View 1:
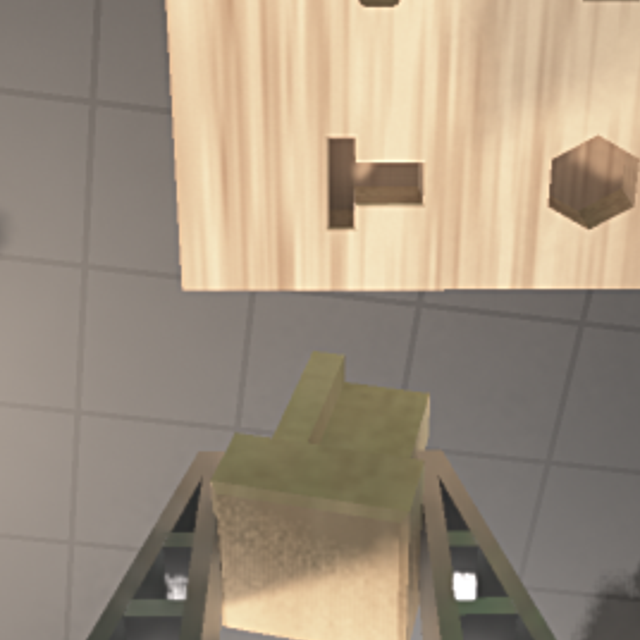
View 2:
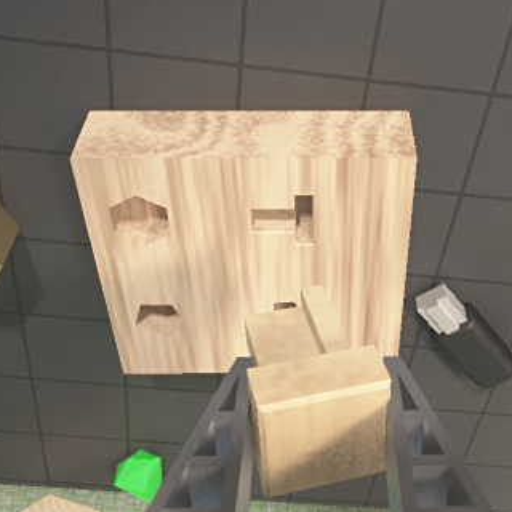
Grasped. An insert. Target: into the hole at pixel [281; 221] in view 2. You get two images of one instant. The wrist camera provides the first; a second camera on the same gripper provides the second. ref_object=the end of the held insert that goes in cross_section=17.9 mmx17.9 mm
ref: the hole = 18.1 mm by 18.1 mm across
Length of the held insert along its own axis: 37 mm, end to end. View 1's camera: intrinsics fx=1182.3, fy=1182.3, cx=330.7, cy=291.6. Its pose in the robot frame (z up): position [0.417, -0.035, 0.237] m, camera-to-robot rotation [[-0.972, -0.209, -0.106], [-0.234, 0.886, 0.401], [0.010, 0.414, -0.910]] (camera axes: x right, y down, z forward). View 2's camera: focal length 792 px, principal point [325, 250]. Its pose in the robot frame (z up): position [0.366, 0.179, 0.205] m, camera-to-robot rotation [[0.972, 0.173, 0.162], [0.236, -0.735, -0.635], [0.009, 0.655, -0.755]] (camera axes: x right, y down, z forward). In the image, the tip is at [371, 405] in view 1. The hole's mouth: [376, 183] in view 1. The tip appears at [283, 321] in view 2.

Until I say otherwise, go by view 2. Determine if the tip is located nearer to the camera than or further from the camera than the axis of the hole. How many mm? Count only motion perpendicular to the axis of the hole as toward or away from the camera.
16 mm nearer
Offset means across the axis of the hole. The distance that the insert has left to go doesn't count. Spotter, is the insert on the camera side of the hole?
Yes
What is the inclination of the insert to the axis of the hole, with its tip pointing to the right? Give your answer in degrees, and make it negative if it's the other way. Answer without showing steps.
-14
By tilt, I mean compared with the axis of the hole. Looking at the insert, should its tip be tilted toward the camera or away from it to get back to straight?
toward
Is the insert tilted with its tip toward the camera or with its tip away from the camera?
It's tilted 8° with its tip away from the camera.
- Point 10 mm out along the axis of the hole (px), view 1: [378, 201]
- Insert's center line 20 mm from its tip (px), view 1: [340, 489]
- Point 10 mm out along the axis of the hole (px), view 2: [280, 243]
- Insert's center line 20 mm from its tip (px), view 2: [305, 381]
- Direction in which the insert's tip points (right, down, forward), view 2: [-0.26, -0.54, 0.80]
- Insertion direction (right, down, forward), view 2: [-0.01, -0.66, 0.76]
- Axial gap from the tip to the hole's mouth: 56 mm
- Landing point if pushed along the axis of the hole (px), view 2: [290, 176]
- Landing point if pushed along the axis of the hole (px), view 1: [360, 261]
